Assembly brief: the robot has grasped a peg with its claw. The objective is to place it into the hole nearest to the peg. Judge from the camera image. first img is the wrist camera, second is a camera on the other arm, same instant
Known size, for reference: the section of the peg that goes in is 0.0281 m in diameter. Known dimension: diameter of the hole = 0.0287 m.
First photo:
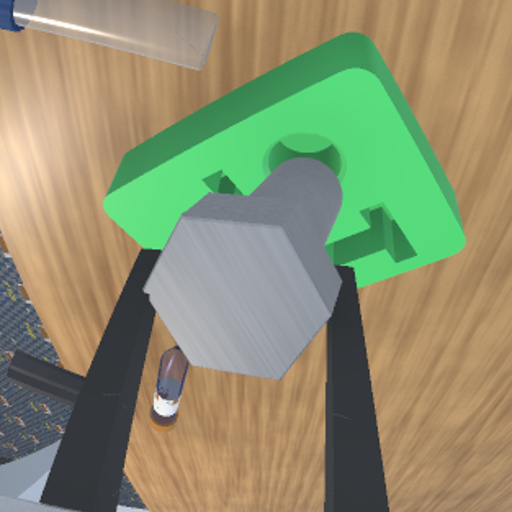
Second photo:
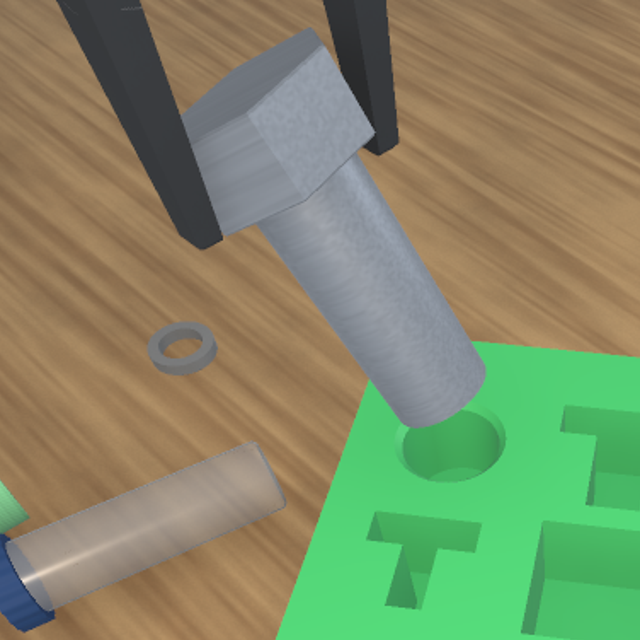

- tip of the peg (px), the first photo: (304, 195)
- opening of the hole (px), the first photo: (304, 166)
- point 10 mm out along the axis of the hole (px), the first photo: (303, 183)
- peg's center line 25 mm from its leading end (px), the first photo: (288, 218)
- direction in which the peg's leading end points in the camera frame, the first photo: [0.17, -0.37, 0.91]
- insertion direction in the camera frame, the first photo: [0.01, -0.72, 0.69]
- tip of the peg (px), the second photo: (441, 391)
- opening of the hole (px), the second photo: (450, 439)
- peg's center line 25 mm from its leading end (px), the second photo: (391, 316)
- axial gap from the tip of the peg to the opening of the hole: 17.5 mm
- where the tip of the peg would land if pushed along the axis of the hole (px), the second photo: (448, 437)
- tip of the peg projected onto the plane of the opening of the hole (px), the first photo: (305, 164)
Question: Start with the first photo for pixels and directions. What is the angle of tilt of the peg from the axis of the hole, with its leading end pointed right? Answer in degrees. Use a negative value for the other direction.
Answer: 11
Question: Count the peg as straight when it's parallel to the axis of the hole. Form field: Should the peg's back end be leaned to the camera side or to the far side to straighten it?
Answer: The back end should be leaned 24° to the far side.
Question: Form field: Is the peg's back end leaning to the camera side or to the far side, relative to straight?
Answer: The back end leans 24° to the camera side.
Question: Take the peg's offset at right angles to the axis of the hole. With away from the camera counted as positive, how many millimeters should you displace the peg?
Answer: 1.1 mm
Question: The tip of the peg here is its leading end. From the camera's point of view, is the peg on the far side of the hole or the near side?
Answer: The near side
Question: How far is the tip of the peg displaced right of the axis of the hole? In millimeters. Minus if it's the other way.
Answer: 0.5
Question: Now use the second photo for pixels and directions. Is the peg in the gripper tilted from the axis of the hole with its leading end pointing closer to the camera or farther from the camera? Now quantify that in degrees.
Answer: 12° closer
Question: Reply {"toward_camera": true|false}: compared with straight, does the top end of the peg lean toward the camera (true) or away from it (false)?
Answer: {"toward_camera": false}
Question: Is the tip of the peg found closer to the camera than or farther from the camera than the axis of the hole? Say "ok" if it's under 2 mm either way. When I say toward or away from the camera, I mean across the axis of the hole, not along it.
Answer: ok
